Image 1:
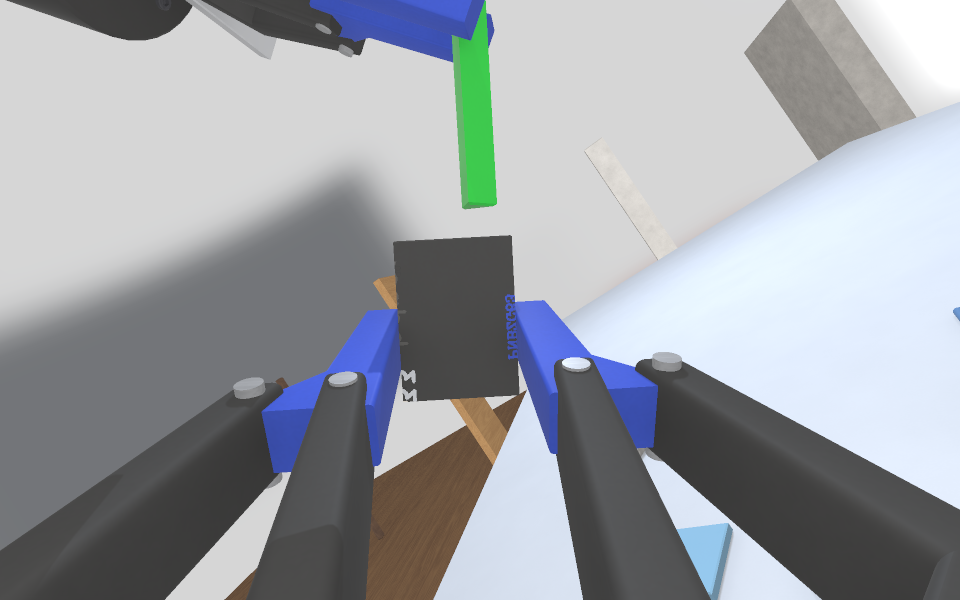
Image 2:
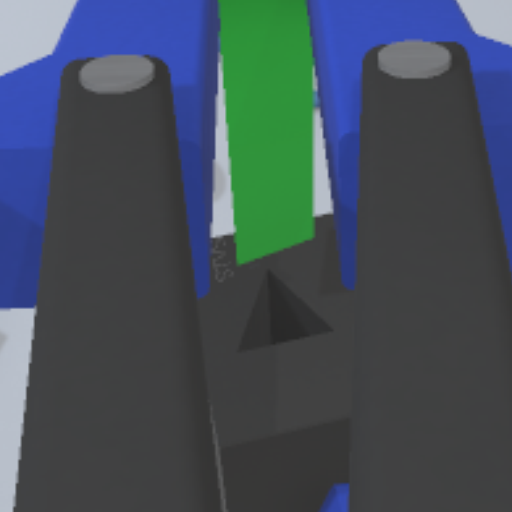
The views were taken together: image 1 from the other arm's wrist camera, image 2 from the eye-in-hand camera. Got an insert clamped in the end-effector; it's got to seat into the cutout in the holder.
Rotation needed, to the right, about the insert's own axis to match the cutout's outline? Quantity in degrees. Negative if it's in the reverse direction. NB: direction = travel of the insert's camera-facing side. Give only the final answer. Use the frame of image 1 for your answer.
-9
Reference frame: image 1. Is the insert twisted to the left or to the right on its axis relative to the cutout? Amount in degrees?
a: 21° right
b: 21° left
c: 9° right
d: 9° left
c
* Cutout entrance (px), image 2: [279, 316]
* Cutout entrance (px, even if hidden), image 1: [455, 242]
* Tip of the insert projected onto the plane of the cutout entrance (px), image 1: [477, 241]
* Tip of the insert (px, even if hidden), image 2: [267, 235]
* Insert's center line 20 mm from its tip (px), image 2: [262, 132]
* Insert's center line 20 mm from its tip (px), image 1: [471, 128]
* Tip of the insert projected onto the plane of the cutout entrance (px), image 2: [269, 275]
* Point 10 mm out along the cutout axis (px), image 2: [277, 271]
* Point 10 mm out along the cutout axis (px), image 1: [453, 203]
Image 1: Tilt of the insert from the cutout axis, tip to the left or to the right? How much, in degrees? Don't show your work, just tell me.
0°
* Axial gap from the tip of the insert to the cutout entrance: 8.9 mm
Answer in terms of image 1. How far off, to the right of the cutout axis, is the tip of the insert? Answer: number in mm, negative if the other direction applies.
5.9
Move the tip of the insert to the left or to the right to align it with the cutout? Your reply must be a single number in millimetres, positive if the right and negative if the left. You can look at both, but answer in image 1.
-5.9
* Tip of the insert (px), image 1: [476, 206]
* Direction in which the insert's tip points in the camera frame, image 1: [0.06, 1.00, 0.06]
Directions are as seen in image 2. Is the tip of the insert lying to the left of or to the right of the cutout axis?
Left
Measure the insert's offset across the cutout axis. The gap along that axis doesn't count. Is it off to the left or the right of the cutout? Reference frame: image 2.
left
